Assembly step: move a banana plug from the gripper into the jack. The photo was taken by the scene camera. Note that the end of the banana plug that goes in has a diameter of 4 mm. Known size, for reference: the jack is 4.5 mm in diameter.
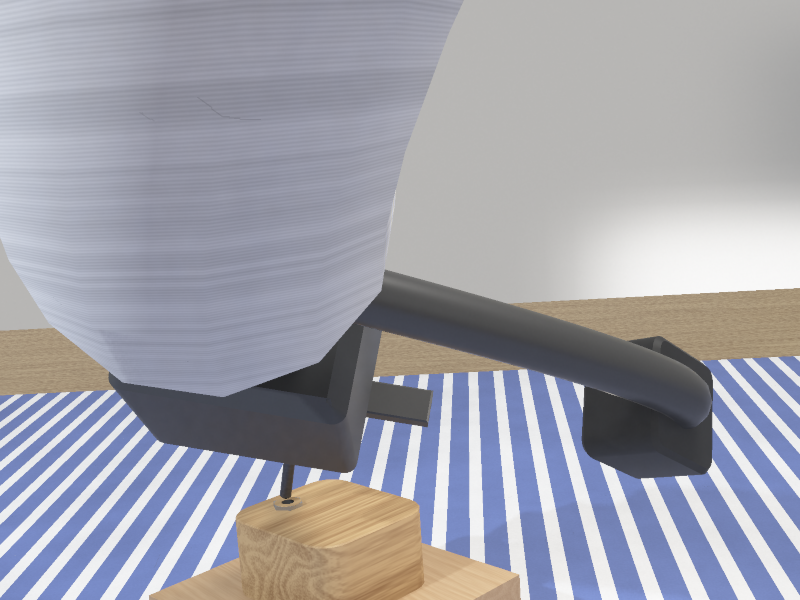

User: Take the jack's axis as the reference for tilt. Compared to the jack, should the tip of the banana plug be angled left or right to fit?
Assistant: Right.

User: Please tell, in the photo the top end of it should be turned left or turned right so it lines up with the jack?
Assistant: left

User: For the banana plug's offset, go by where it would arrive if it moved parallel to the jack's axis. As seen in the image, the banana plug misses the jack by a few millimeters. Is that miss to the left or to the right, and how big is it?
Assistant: To the left, 0.7 mm

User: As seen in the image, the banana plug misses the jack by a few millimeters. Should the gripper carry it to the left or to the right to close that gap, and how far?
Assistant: To the right, 0.7 mm

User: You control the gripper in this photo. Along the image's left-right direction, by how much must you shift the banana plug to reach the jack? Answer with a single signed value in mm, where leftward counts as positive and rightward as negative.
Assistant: -0.7 mm
